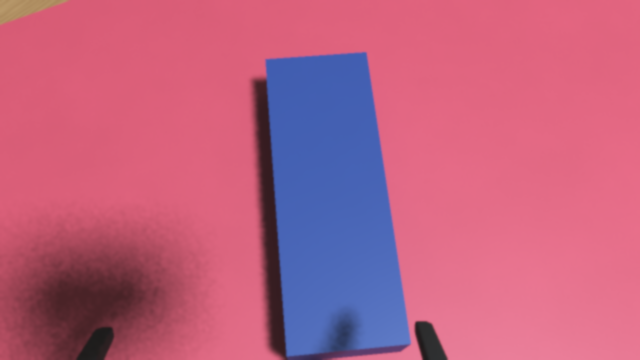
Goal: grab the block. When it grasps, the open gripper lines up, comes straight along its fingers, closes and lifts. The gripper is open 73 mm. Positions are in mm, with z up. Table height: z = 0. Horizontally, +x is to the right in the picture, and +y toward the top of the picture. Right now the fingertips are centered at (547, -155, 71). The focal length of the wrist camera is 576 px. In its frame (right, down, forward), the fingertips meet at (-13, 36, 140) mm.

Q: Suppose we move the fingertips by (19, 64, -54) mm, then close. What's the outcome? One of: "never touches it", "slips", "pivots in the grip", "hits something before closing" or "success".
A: success

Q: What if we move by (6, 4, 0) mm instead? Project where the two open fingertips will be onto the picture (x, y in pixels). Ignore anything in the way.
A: (141, 315) and (438, 309)

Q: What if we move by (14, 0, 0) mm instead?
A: (171, 332) and (470, 326)

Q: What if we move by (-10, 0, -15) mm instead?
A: (92, 340) and (367, 334)

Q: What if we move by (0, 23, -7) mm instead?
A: (133, 247) and (404, 243)

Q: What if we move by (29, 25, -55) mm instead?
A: (256, 280) and (465, 277)
